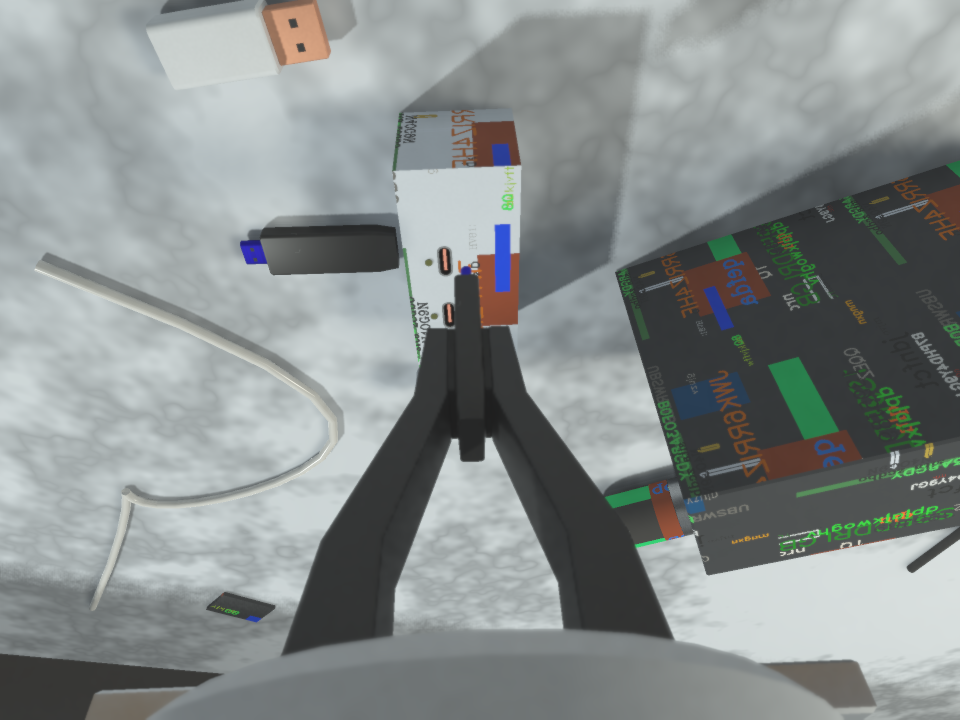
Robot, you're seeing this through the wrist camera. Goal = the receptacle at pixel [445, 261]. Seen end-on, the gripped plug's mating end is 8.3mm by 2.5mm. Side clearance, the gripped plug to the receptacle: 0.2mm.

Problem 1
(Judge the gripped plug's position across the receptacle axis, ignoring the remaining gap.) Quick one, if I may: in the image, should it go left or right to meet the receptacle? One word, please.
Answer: left

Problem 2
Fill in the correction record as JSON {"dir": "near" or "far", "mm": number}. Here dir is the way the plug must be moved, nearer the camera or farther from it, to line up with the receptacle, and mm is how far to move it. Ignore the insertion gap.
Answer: {"dir": "far", "mm": 7.6}
